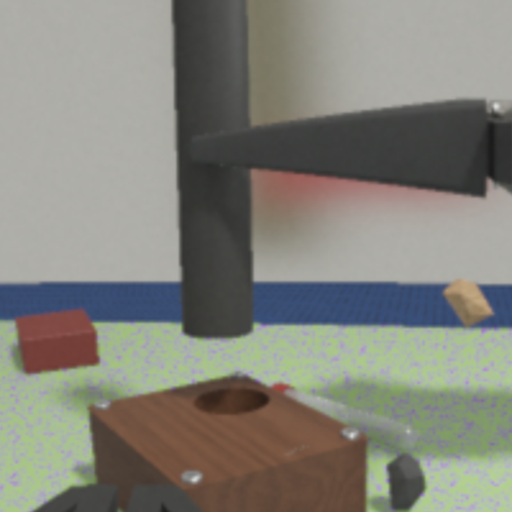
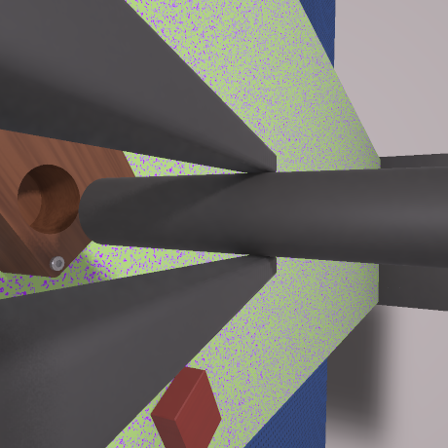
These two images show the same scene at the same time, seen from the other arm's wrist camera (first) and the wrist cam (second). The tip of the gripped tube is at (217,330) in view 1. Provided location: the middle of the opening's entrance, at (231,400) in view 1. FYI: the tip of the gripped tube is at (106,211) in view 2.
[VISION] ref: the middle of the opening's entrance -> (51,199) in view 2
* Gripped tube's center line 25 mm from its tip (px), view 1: (216,267)
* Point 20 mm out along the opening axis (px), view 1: (229,352)
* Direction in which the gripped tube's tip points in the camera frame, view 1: [0.03, 0.96, 0.28]
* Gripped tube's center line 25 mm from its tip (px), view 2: (153,212)
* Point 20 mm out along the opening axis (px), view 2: (84,198)
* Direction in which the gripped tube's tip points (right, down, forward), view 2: [-0.90, -0.02, 0.43]
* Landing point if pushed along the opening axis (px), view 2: (61,211)
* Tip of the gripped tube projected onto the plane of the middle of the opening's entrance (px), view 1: (221,396)
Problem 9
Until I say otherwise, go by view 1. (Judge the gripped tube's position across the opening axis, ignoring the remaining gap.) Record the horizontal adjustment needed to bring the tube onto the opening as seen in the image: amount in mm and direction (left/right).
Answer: 4 mm right
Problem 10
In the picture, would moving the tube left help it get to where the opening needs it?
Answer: No
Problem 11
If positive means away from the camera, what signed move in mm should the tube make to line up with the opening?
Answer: -6 mm
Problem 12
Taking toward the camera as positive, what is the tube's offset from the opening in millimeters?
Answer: -6 mm
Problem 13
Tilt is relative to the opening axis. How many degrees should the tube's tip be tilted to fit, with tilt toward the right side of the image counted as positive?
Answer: 1.9°
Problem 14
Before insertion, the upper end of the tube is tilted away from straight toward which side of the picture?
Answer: Right
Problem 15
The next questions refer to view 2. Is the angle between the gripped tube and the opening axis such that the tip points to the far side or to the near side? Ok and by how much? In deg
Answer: 1.8 deg to the far side
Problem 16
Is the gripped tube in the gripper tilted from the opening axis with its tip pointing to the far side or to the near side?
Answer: Far side
